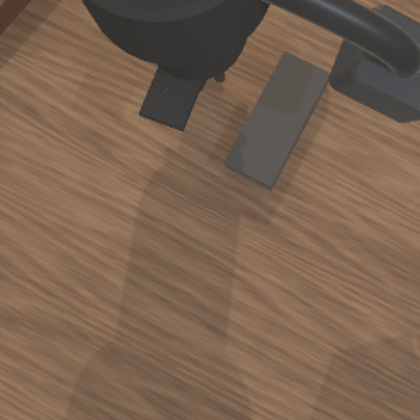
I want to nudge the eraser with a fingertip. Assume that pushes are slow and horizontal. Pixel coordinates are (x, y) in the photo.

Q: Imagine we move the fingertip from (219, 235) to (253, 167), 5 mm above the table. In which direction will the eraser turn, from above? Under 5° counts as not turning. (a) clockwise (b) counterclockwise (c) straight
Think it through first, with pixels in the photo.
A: In the photo, it goes mostly up.
The center of mass is at (278, 120).
The push's line passes through the center of mass.
Pushing up, through the center of mass, slides it with almost no turn.
Answer: c
